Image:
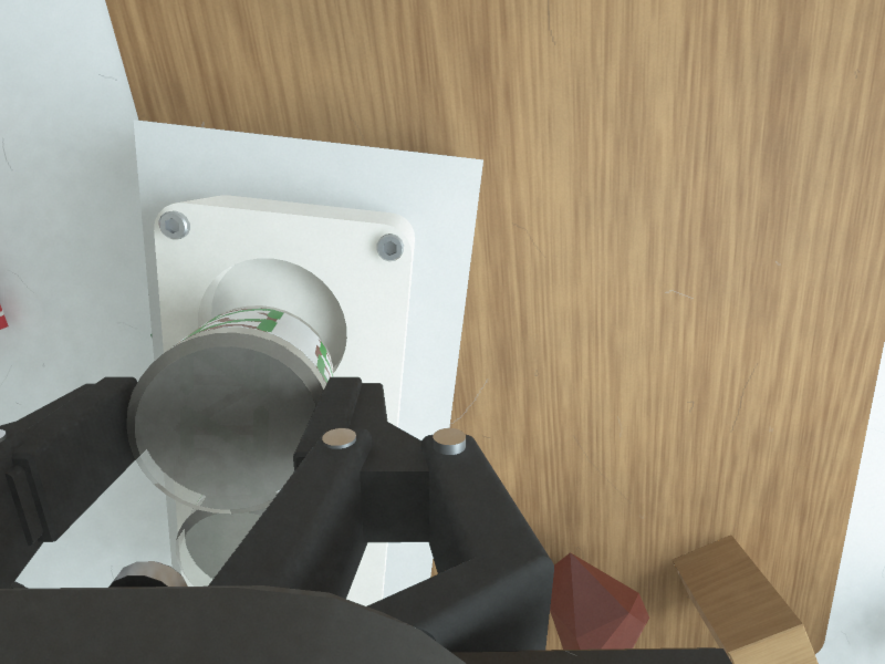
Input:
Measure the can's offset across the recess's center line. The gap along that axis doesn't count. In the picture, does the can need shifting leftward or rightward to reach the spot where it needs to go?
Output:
It needs shifting leftward.

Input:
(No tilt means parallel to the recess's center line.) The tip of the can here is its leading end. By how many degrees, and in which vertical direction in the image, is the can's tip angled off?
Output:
7° down

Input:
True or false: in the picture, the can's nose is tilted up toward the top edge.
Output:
False

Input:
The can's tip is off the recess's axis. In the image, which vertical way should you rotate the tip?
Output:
Up

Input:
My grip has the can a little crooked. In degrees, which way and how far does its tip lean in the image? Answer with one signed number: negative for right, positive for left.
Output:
10°

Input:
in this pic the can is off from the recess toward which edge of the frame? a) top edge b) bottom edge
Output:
b
